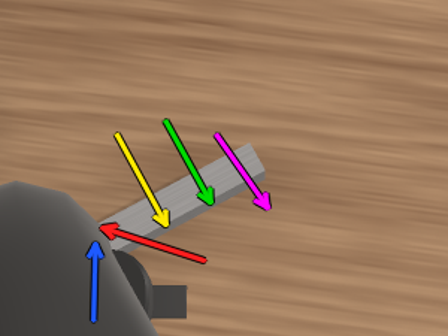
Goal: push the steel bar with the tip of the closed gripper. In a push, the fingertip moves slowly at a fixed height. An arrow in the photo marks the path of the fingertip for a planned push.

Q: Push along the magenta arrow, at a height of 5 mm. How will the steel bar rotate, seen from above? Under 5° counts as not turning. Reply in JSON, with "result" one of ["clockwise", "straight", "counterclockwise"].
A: {"result": "clockwise"}
